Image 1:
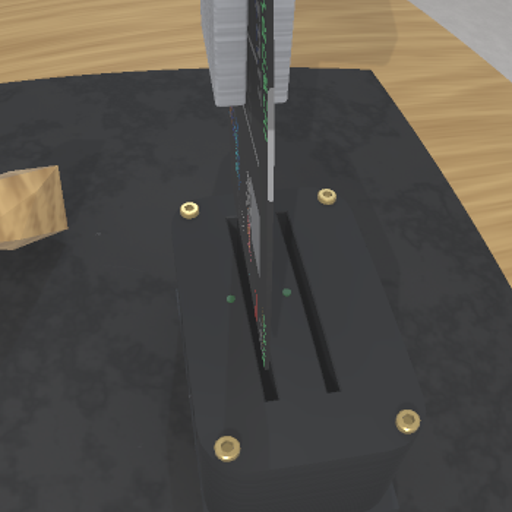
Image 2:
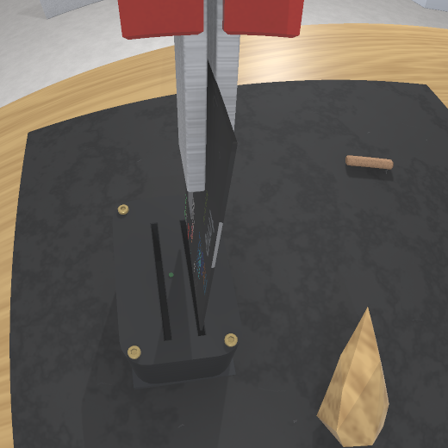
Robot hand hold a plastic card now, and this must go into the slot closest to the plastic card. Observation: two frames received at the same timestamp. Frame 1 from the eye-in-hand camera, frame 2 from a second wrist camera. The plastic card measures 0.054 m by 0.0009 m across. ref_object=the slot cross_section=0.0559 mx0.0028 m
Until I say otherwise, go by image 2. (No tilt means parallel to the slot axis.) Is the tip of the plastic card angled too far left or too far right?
Too far left
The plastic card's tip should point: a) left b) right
b
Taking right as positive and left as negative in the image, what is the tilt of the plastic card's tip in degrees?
-2°
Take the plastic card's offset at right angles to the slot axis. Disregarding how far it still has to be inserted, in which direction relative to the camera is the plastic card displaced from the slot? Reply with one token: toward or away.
toward
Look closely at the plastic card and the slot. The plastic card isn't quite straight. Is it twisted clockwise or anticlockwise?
clockwise
